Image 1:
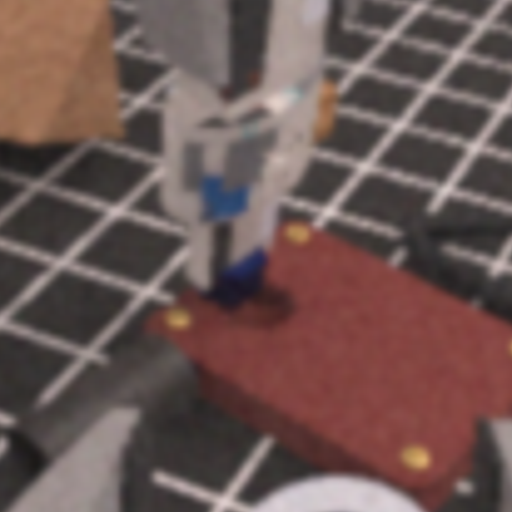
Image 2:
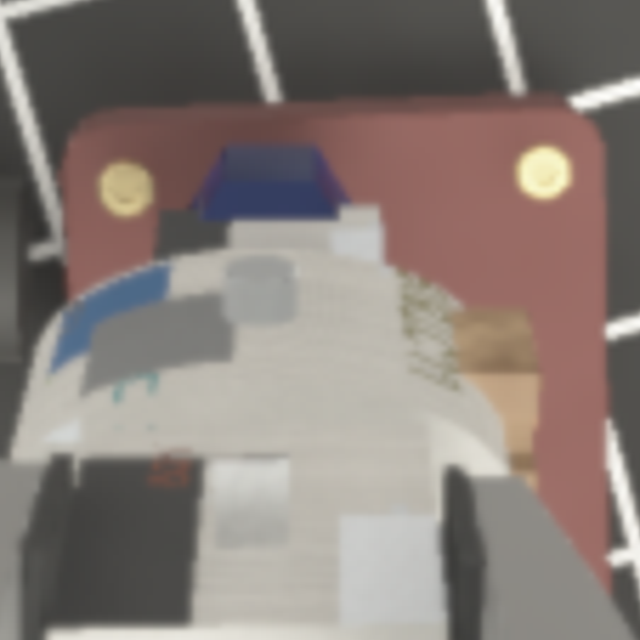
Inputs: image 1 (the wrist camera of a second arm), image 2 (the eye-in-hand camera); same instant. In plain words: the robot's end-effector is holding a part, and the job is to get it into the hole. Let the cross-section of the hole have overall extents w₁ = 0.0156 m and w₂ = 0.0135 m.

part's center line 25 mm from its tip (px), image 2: (266, 332)
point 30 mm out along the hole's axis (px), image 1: (253, 182)
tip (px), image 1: (227, 282)
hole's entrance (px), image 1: (257, 304)
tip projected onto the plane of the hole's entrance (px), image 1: (228, 295)
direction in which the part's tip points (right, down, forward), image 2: [-0.08, -0.34, 0.94]
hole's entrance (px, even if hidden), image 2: (293, 274)
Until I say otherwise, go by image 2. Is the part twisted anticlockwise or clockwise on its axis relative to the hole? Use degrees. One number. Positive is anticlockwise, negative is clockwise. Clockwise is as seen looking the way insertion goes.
-2
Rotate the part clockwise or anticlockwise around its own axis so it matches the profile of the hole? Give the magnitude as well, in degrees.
2° anticlockwise
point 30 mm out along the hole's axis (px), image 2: (306, 359)
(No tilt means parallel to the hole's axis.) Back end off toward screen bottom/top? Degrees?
Toward screen bottom, 11°
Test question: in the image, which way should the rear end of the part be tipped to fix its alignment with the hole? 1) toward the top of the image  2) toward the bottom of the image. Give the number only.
1
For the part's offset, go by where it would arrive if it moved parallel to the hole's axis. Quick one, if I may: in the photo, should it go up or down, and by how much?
Down, 6.2 mm
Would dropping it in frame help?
Yes
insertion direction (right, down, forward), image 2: [-0.13, -0.16, 0.98]
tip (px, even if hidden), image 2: (272, 211)
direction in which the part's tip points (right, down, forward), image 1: [-0.20, 0.66, 0.72]
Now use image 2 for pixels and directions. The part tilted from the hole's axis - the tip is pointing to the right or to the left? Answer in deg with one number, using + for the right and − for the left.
+2
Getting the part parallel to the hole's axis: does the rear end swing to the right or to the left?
right
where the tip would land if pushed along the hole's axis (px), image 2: (271, 203)
